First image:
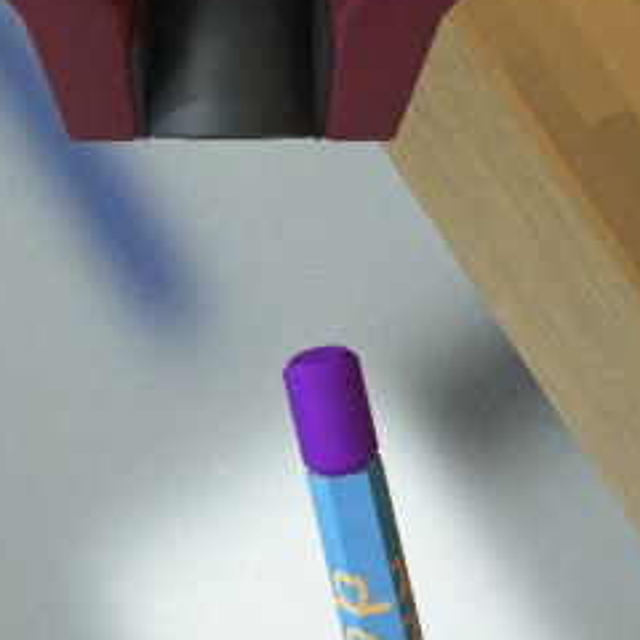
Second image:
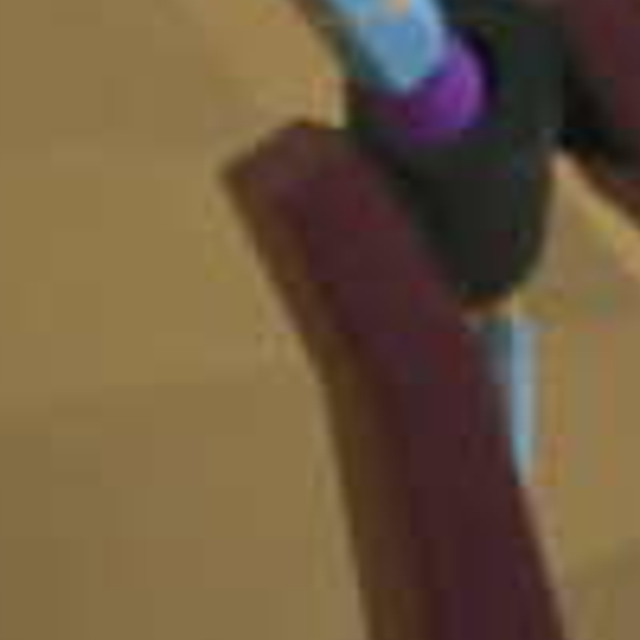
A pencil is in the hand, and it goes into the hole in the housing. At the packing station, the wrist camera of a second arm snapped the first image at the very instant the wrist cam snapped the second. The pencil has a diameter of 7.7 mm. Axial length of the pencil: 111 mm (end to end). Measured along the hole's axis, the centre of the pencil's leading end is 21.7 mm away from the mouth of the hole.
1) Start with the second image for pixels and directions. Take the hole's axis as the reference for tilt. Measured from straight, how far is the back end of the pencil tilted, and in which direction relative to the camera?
4°, toward the camera

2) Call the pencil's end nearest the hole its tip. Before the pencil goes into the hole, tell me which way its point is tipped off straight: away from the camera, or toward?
Away

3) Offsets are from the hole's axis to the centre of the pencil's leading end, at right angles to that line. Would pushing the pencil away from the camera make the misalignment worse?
No

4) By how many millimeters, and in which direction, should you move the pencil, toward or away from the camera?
11.6 mm away from the camera

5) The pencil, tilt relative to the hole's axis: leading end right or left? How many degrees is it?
Right, 14°

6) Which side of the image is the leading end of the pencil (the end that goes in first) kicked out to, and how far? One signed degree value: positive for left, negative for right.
-14°

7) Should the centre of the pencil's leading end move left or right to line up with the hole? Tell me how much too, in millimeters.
Right, 1.4 mm
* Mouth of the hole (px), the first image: [231, 137]
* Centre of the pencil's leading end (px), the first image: [318, 355]
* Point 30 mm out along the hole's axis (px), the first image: [231, 421]
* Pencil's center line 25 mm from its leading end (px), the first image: [374, 598]
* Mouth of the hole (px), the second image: [451, 71]
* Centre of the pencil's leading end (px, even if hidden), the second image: [432, 96]
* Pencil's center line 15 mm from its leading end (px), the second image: [379, 22]
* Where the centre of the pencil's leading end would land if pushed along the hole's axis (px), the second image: [432, 207]
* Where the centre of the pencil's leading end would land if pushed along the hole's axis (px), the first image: [316, 134]
